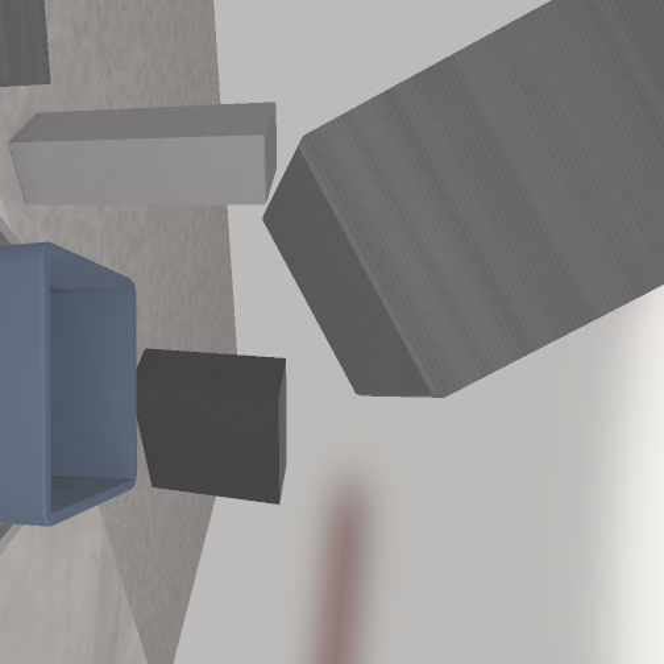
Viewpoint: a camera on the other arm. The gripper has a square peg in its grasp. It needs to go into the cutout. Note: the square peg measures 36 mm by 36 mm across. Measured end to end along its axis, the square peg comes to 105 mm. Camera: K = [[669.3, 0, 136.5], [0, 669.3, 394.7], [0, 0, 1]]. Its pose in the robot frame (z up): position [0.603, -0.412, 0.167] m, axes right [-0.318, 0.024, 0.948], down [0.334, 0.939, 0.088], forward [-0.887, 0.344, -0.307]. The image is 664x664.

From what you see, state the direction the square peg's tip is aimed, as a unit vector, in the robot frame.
[0.39, 0.44, -0.81]
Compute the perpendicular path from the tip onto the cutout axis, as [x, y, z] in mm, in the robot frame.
[1.7, 13.7, 1.2]
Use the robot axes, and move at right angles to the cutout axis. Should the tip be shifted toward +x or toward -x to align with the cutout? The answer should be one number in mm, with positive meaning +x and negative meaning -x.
2
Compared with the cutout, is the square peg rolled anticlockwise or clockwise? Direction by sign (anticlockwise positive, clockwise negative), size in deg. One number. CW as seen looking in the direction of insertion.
3
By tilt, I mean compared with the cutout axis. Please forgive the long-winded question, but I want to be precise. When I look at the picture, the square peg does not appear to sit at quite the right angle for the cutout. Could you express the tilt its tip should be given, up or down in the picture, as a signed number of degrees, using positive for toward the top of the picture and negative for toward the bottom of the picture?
+27°
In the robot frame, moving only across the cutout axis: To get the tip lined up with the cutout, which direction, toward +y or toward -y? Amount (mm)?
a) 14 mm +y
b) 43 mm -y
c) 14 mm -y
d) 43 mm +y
a
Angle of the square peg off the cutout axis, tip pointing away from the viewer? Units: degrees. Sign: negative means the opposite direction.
-17
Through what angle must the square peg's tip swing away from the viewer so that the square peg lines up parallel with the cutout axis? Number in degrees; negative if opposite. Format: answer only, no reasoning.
17
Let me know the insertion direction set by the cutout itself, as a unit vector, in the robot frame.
[0.02, 0.08, -1.00]
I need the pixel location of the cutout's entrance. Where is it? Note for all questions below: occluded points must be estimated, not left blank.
[98, 384]
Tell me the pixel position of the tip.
[332, 291]
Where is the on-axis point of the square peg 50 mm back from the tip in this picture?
[643, 126]
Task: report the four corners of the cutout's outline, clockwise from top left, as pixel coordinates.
[49, 254], [133, 289], [134, 478], [51, 513]
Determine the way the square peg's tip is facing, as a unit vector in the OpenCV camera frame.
[-0.88, 0.47, 0.05]
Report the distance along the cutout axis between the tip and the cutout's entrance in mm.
38 mm
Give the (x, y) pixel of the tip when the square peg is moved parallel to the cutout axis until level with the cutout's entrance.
[91, 302]
